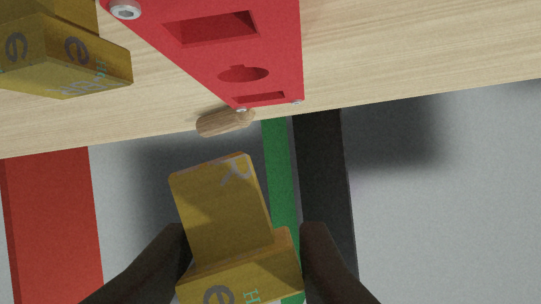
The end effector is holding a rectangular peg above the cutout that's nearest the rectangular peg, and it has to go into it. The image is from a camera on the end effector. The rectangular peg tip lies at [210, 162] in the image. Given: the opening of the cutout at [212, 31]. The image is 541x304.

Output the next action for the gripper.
Tilt the rectangular peg's tail end 12° left, pivoting on its tip. Roll it 6° counterclockwise, as seen from its tail end. Shift the rectangular peg 4.9 mm right and 4.4 mm to the near side. Then guide it straight in.
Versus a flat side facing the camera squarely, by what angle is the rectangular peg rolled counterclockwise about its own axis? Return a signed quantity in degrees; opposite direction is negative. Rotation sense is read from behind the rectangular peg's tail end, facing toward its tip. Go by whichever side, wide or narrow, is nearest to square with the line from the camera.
10
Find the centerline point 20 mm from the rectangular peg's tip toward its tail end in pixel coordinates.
[230, 223]
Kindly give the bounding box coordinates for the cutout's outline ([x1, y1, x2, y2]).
[159, 11, 257, 47]
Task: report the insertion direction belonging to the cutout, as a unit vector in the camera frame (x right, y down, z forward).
[-0.11, -0.99, -0.01]
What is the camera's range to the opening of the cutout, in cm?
11.1 cm
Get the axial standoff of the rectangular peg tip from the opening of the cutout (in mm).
38.5
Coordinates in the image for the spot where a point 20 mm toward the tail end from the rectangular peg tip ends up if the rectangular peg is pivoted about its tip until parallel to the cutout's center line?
[217, 226]
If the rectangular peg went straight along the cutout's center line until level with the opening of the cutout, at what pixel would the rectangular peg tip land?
[196, 38]
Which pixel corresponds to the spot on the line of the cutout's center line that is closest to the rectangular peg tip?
[226, 160]
